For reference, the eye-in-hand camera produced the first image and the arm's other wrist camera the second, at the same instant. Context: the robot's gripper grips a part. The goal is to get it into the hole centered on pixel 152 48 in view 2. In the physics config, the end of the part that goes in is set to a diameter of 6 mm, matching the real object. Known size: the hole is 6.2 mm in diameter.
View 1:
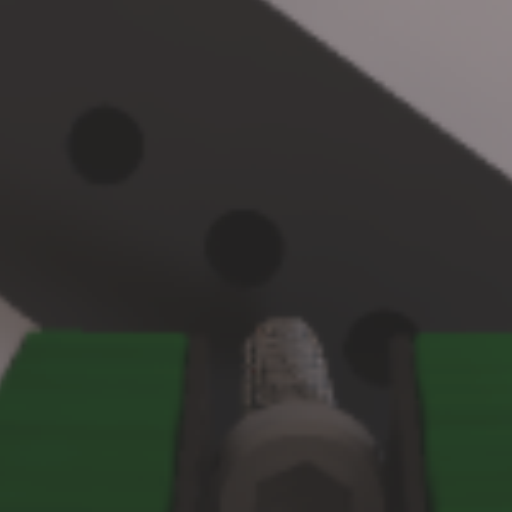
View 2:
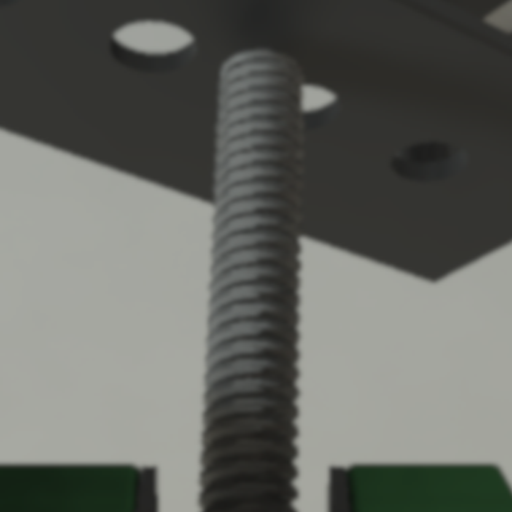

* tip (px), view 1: (282, 353)
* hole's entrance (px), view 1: (383, 349)
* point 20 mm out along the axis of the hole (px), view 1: (401, 401)
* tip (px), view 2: (262, 72)
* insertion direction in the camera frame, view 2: [0.00, -0.81, 0.58]
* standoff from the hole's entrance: 0.2 cm
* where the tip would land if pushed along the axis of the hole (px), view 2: (261, 48)
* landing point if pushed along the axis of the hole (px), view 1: (282, 348)

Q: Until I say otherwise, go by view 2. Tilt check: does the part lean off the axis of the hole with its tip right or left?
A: right

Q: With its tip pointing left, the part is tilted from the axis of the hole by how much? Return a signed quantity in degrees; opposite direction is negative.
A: -2

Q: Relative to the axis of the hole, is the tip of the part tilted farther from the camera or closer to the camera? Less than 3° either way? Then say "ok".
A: ok
